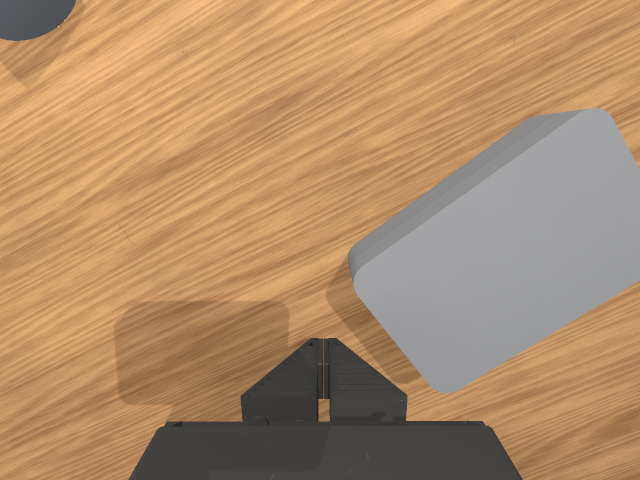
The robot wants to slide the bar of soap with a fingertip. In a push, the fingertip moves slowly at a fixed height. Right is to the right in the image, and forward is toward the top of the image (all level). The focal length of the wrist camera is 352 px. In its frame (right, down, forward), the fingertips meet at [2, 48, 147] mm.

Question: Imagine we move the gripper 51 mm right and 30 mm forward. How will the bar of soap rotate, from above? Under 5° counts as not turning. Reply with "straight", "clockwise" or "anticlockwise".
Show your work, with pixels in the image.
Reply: The push goes from [323, 354] to [454, 288].
In the image, it goes mostly right.
The center of mass is at [492, 254]. Projected to the push's height, it's at [485, 249].
The push's line passes below the center of mass.
Pushing right, below the center of mass, turns it counterclockwise.
Answer: anticlockwise
